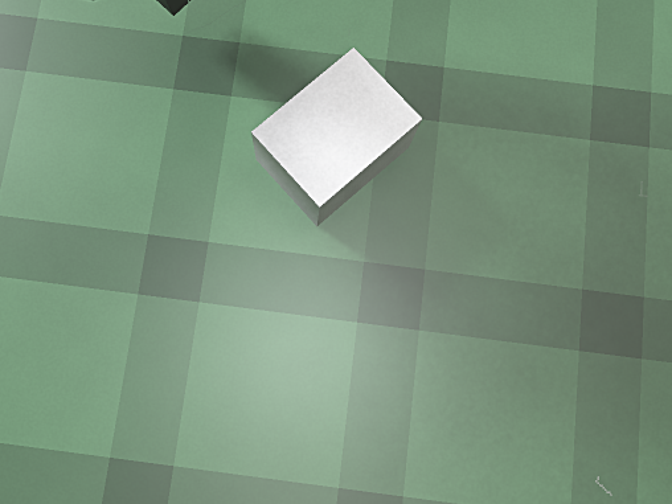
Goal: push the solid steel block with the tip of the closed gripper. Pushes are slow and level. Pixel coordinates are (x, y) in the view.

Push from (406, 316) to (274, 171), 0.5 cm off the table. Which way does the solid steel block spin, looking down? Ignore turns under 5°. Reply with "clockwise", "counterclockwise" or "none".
clockwise
